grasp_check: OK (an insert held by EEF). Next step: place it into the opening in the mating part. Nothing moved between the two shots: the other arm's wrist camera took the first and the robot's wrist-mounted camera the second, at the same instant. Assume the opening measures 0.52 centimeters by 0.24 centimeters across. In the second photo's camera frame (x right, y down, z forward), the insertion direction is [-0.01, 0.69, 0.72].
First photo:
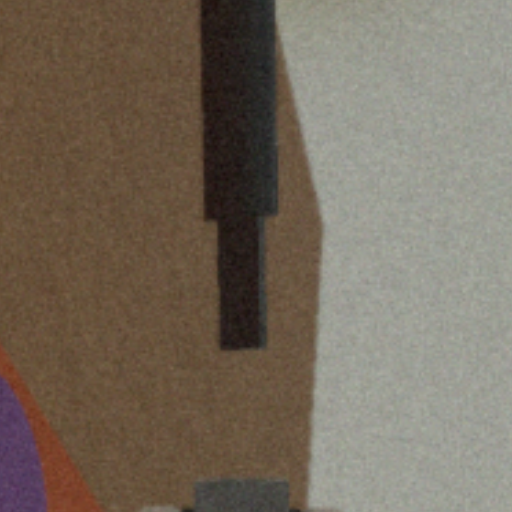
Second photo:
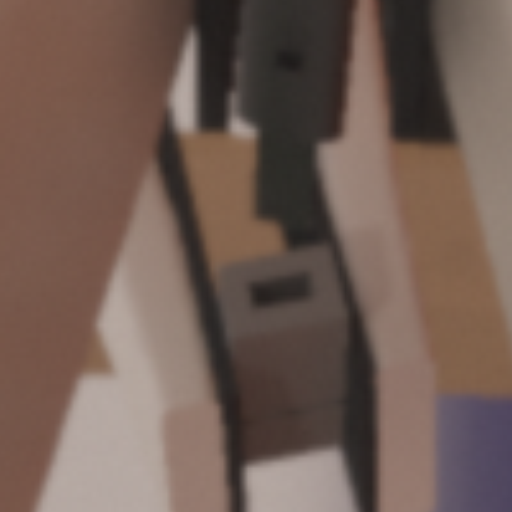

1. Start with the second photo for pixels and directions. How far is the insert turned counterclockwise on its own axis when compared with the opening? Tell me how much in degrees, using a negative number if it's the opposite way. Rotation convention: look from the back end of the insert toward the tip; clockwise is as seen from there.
-24.6

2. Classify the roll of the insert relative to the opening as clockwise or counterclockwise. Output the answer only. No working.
Clockwise

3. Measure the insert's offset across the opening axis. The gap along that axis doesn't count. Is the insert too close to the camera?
Yes.

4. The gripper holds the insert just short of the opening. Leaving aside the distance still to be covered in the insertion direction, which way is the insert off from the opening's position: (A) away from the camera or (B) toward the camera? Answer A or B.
B

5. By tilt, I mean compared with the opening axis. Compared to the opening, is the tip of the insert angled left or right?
Left.

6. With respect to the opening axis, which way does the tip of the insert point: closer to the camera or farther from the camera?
Farther

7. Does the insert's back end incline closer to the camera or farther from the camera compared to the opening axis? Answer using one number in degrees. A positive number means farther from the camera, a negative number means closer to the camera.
-1.6

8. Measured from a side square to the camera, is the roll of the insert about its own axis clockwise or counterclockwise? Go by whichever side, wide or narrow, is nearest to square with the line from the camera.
Clockwise
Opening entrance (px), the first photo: (241, 479)
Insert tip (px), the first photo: (243, 350)
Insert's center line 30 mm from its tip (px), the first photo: (237, 43)
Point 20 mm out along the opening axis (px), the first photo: (243, 281)
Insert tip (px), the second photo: (283, 215)
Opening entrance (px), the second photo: (281, 290)
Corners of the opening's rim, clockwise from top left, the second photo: (247, 283), (309, 271), (315, 297), (253, 309)
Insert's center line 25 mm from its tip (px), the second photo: (295, 32)
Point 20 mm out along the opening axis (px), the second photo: (281, 155)
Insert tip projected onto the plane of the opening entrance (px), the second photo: (283, 302)
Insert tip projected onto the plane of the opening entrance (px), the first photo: (242, 479)

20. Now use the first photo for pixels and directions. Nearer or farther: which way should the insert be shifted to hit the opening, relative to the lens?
Nearer

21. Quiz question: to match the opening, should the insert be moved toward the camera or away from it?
Toward it
